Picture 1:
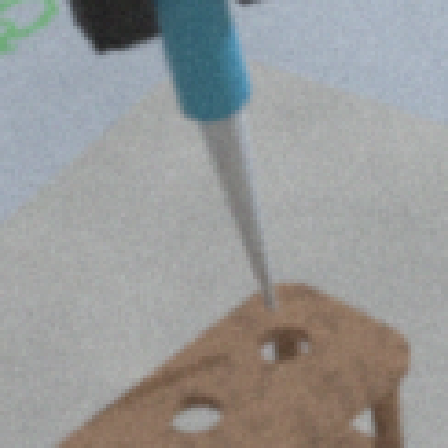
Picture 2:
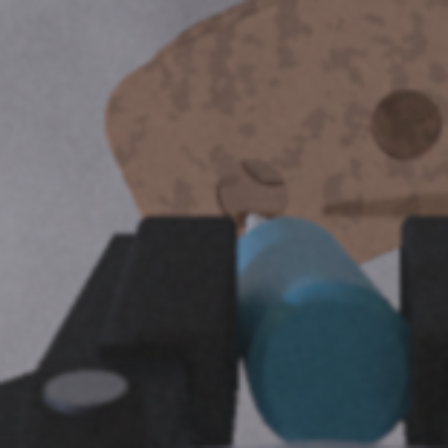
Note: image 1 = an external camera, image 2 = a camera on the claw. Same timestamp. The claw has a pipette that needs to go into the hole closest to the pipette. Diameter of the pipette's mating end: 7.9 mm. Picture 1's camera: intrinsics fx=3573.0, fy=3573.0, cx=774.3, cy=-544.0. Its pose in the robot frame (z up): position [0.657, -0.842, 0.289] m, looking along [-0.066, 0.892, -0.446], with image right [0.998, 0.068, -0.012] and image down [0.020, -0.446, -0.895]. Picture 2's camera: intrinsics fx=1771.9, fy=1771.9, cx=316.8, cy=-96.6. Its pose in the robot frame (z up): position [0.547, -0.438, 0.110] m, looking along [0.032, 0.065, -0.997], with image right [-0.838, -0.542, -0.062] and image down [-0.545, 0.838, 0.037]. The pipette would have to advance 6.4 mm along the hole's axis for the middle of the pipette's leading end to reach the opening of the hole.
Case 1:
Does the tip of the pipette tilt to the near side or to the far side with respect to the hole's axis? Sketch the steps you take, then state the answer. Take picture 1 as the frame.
Tip at [272, 308]
50 mm back along its center line: [214, 93]
If it were straight, that would be at [248, 56]
The difference has a component of 27.9 px to the near side
At about 3.8 px/mm, that's 27.9 / 3.8 = 7.3 mm
Its rear end leans asin(7.3 / 50) = 8° that way, so its tip points to the far side
So: far side

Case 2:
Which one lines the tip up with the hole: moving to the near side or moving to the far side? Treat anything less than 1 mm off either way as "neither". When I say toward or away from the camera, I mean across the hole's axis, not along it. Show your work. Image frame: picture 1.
Picture 1: tip at [272, 308], hole at [284, 343]
Picture 2: tip at [253, 220], hole at [252, 194]
Let g be the gap along the axis, d the offset away from picture 1's camera, and s the offset to the right in picture 1
s ≈ -1.4 mm
In picture 1 it looks 5.8 mm out along the axis: 0.77 g + 0.64 d = 5.8
In picture 2 it looks 2.6 mm out along the axis: 0.22 g + 0.97 d + 0.13 s = 2.6
Solving: g = 6.3 mm, d = 1.4 mm
So: near side

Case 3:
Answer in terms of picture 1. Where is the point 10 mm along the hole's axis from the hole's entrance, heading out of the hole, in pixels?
[279, 295]

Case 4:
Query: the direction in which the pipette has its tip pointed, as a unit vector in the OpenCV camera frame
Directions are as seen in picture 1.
[0.10, 0.80, 0.59]

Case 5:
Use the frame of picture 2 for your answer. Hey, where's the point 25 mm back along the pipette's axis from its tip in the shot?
[268, 247]

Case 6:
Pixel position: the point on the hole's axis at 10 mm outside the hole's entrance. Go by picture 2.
[243, 211]

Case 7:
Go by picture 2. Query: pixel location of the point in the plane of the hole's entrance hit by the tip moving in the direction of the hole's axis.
[259, 209]

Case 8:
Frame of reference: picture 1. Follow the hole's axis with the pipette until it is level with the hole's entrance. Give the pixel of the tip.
[275, 338]

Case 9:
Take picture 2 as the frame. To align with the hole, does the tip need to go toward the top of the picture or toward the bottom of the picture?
up

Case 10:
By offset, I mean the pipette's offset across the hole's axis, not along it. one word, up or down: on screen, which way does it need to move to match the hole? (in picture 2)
up
